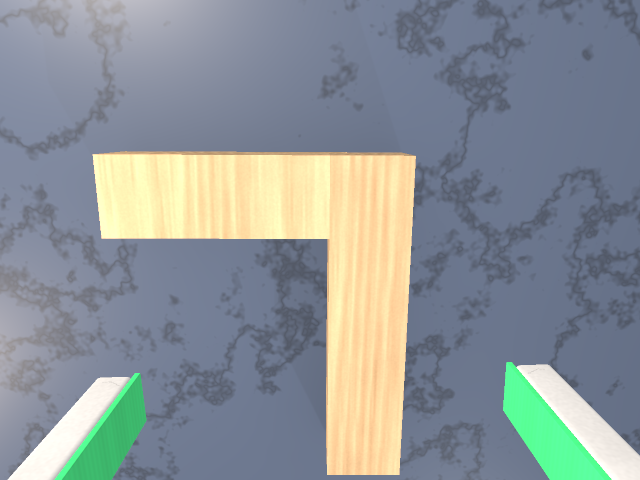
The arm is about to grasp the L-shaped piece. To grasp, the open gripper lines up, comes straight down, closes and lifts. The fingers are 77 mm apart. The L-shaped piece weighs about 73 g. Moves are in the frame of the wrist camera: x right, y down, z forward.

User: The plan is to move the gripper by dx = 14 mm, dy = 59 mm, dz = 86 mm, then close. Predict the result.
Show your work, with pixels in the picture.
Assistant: Open fingertips: (262, 469) and (453, 464)
Their height above the table: 9 mm
Way in: clear.
Between the pads: nothing. They close 3 mm to the side of it.
Answer: The fingers miss it, and close on air.

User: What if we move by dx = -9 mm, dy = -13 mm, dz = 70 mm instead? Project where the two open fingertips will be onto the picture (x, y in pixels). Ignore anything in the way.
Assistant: (192, 296) and (401, 290)

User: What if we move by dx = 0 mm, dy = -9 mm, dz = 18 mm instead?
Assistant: (170, 337) and (476, 328)
